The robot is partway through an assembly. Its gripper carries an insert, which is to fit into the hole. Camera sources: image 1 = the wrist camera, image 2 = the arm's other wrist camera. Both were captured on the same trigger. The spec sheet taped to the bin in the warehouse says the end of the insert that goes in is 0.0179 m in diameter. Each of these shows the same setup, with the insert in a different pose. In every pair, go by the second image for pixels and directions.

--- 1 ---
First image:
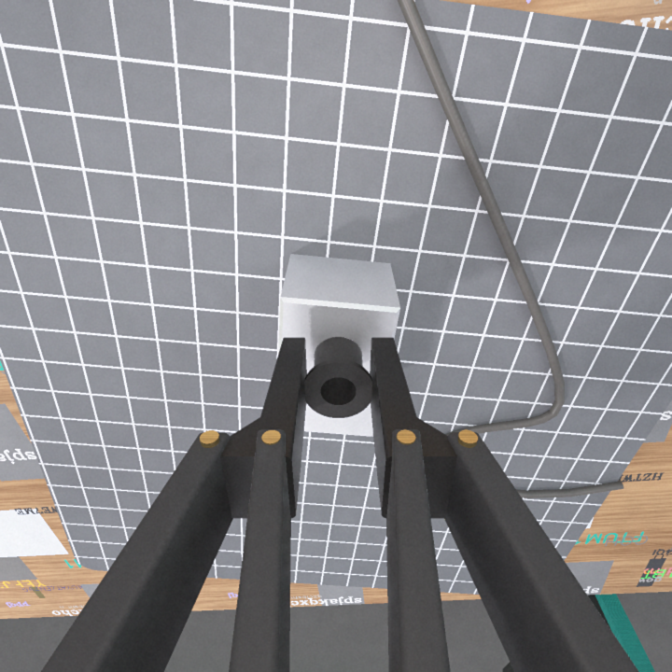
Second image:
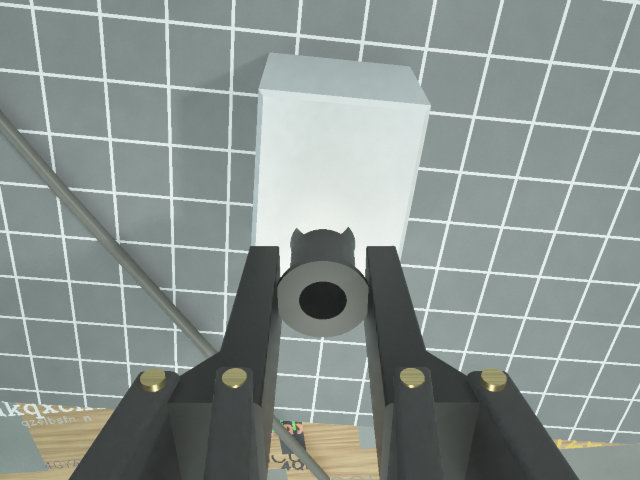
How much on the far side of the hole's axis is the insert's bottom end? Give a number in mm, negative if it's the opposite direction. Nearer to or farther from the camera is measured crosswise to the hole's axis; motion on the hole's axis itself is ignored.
+2.0
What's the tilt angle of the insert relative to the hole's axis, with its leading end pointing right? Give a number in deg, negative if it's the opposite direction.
0

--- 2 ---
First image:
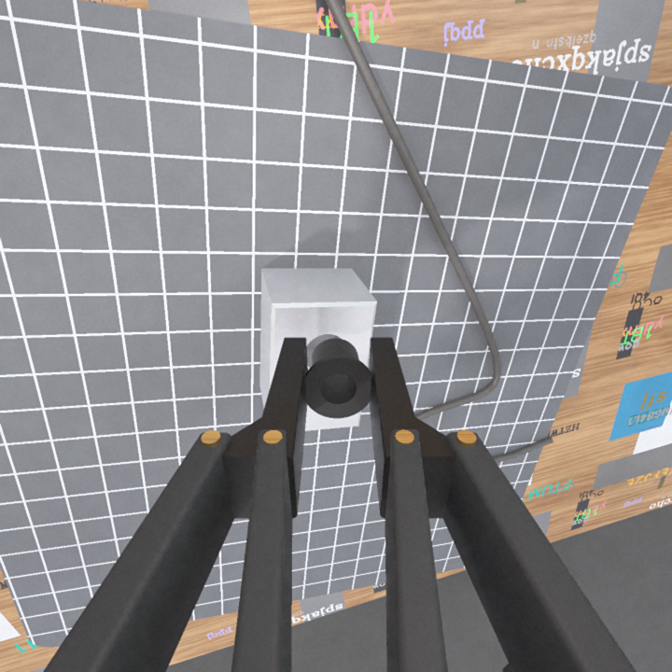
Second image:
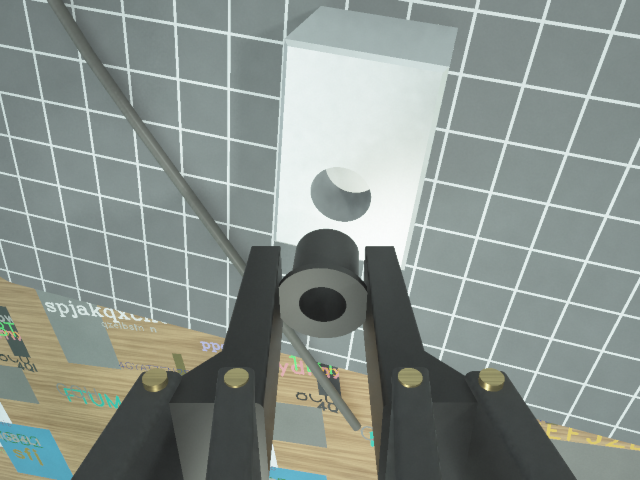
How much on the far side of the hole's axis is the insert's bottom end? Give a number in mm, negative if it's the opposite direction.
+8.0
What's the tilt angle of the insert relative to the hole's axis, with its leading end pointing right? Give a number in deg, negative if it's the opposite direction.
-11

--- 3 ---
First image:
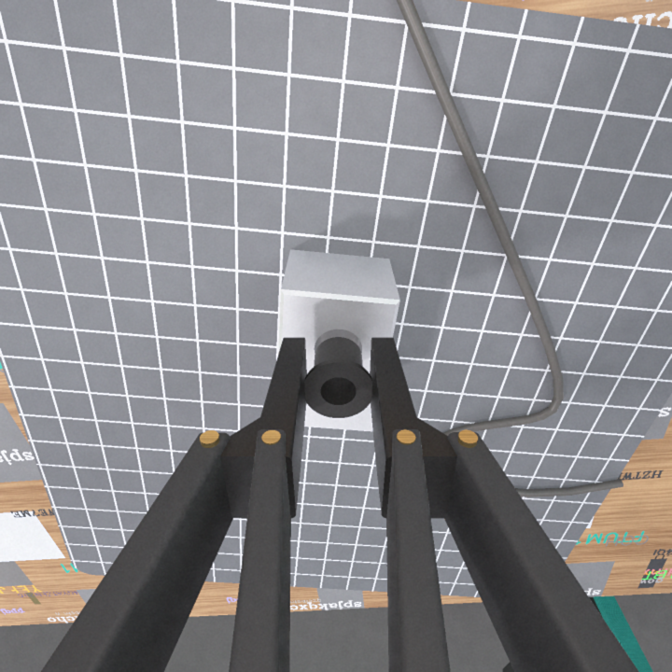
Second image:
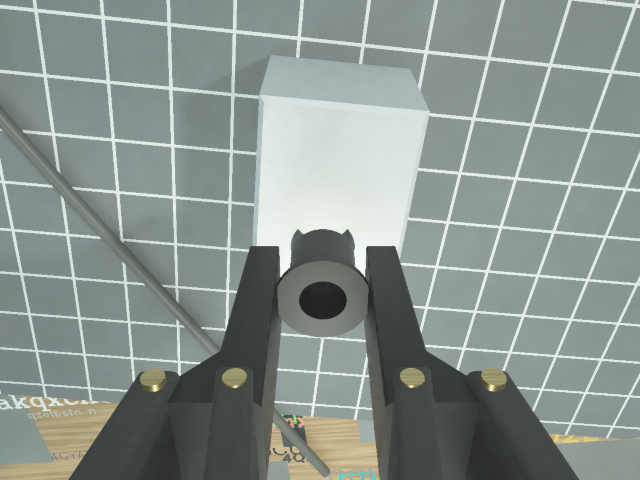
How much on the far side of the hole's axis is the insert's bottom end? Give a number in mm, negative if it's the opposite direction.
0.0
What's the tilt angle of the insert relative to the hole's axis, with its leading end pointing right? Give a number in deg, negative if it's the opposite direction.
0

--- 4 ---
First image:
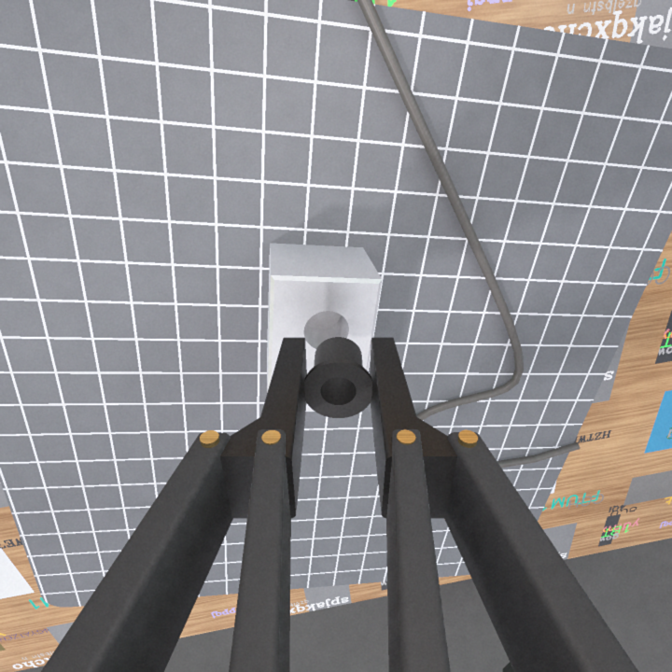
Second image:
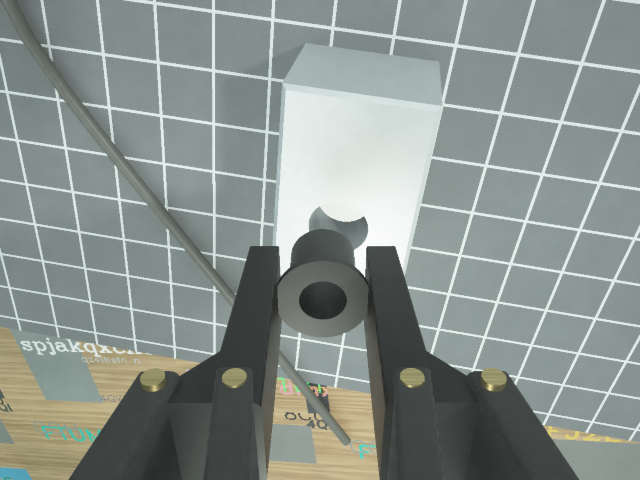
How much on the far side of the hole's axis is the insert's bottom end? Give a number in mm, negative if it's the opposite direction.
-1.1
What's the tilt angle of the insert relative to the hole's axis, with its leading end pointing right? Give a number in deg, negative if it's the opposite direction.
-8
